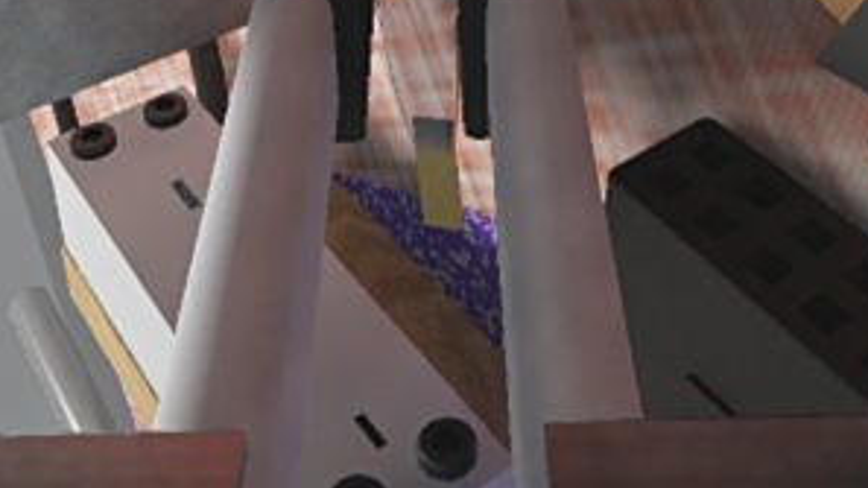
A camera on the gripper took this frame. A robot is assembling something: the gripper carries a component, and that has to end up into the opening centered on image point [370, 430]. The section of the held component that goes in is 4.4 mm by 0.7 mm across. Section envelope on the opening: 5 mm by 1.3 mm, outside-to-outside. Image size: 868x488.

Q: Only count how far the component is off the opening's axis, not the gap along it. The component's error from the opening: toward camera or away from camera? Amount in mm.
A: Away from camera, 5.7 mm.
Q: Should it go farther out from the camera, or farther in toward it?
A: Farther in toward the camera, 5.7 mm.
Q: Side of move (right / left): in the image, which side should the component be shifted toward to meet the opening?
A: Left
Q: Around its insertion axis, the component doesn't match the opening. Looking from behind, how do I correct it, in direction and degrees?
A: Clockwise by 38°
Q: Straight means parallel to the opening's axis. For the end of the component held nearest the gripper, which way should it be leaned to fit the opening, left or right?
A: right
